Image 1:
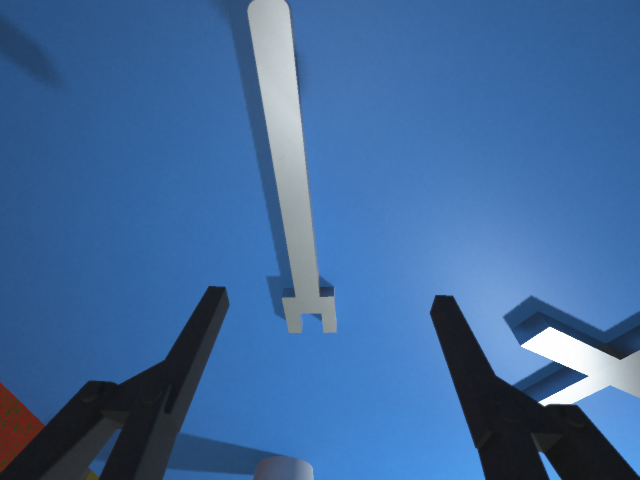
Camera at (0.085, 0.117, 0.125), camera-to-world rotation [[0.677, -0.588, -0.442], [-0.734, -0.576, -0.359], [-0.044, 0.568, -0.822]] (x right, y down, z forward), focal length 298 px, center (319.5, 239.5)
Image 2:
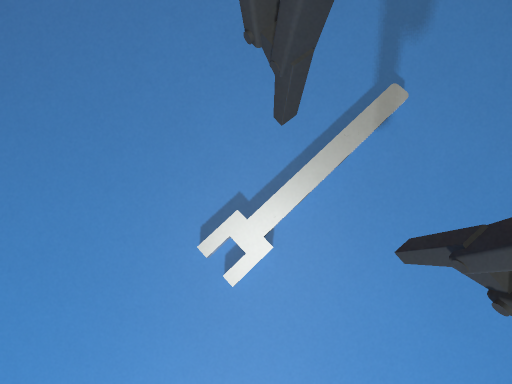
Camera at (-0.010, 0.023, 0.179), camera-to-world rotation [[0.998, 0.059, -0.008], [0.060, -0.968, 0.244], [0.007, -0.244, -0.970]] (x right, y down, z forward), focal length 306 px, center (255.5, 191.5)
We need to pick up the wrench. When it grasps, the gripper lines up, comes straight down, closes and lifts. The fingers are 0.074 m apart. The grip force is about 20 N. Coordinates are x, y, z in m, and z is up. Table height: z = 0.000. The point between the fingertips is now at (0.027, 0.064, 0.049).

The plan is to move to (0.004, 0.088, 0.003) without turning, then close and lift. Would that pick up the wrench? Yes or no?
Yes

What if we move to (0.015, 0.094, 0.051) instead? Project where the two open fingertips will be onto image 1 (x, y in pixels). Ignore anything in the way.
(133, 273) and (349, 282)
